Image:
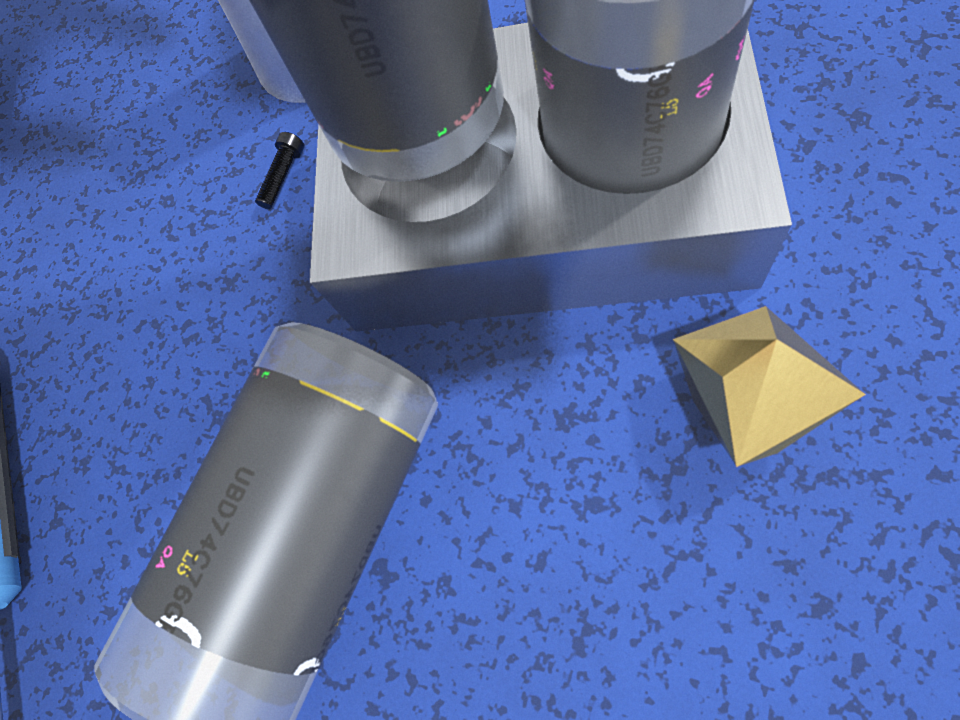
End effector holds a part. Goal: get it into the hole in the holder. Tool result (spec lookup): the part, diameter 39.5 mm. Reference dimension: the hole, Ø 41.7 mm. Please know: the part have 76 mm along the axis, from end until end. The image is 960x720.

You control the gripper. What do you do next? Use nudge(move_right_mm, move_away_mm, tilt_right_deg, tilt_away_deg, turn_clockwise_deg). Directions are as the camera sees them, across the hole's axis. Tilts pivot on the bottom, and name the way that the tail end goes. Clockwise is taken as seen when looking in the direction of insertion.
nudge(-0.1, -0.7, -1, -2, 0)
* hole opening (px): x=426, y=142
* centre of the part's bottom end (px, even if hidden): x=414, y=111
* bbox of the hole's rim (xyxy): [341, 70, 516, 221]
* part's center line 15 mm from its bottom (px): x=395, y=57
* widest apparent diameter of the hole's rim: 180 px
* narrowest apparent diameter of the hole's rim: 145 px
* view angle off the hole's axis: 40°
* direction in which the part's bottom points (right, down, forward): [0.16, 0.36, 0.92]
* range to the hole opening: 16.5 cm
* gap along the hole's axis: 10.0 mm
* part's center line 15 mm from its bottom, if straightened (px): x=394, y=59
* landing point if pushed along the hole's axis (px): x=426, y=140
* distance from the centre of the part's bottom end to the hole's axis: 0.7 mm
